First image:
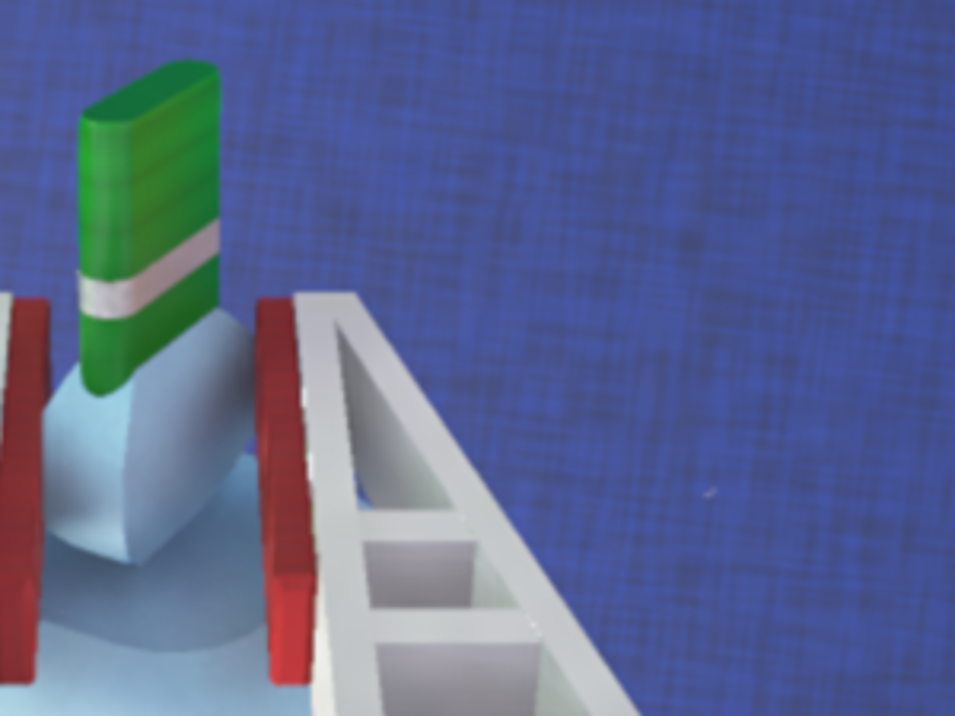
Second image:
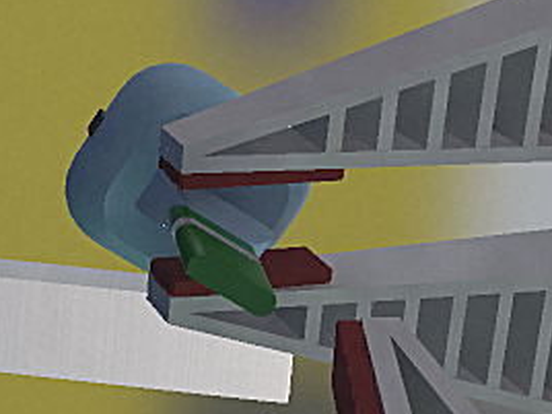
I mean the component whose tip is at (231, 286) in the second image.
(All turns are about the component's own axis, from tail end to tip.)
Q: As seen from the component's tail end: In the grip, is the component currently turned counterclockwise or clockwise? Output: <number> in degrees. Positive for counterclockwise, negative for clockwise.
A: 30
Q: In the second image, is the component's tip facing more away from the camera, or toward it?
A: Toward
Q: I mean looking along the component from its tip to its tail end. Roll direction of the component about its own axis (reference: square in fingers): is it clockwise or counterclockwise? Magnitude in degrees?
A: Clockwise, 30°
